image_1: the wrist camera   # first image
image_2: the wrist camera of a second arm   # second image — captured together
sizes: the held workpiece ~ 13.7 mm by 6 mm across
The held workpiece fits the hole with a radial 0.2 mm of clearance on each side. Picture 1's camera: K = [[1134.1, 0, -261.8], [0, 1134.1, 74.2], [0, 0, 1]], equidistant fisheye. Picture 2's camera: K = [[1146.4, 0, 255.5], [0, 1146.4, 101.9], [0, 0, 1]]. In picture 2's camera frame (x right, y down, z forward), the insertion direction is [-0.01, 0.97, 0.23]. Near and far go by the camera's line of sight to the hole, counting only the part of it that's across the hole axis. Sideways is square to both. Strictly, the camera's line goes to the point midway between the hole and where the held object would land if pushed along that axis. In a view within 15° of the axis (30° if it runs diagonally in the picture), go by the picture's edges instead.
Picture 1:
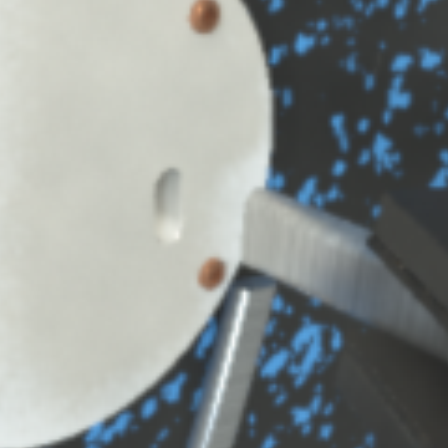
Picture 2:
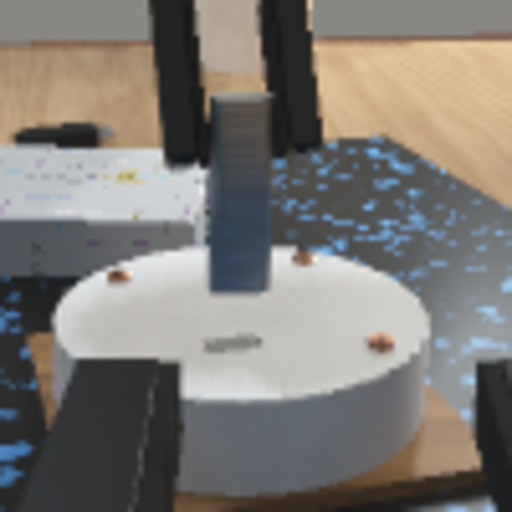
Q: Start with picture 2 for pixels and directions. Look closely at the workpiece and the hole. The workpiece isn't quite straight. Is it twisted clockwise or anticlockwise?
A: clockwise

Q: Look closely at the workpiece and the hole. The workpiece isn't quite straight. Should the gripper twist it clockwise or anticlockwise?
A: anticlockwise

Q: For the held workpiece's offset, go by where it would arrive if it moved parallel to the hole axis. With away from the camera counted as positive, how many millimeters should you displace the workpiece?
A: 4.8 mm
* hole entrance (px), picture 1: (169, 207)
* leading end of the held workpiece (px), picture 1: (254, 225)
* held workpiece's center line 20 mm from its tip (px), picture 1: (349, 268)
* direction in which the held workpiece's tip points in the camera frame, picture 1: [-0.41, -0.23, 0.88]
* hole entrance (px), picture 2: (231, 344)
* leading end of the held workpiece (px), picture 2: (238, 288)
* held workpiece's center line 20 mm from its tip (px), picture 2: (240, 199)
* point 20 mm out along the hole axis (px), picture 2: (232, 259)
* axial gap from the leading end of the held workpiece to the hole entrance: 15.2 mm
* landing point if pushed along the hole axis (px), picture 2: (238, 353)
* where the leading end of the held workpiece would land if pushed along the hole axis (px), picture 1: (189, 195)
